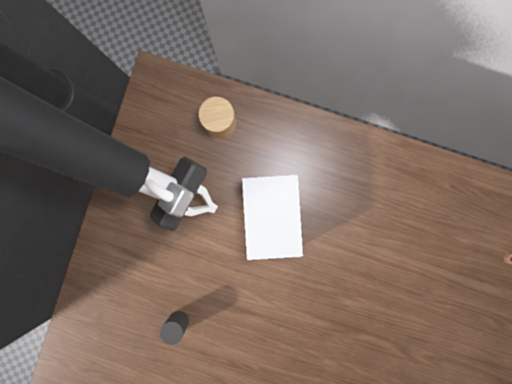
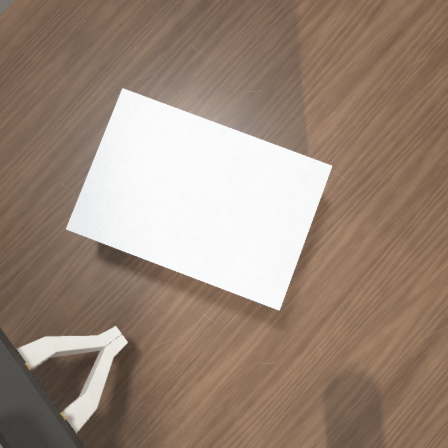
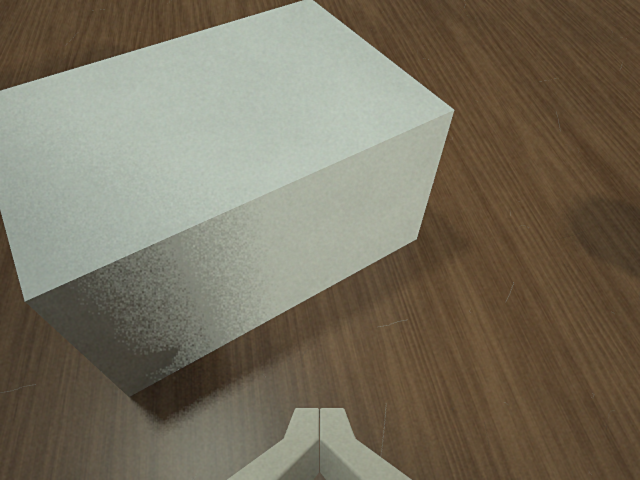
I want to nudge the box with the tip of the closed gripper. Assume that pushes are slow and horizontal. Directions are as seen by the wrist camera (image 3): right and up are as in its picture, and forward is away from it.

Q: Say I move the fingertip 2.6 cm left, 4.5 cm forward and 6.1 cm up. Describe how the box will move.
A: It slides along with almost no turn.

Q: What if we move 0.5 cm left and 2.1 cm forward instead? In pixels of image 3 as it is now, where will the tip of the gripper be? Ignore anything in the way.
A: [305, 398]

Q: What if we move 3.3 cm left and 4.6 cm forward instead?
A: [233, 375]

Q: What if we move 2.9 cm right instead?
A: [420, 424]
